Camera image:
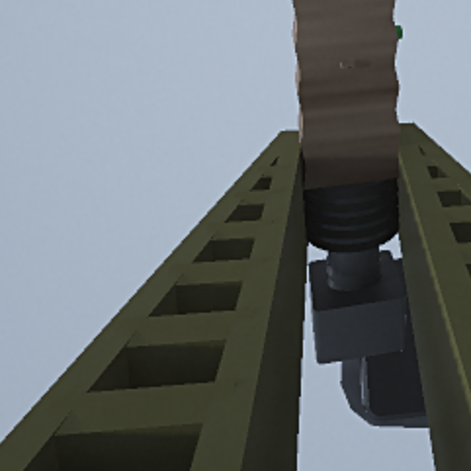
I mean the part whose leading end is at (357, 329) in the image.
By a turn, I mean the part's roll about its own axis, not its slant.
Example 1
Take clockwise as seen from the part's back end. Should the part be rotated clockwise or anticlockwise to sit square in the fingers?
Clockwise
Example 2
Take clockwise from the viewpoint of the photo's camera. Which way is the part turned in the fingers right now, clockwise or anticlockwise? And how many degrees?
Anticlockwise, 7°
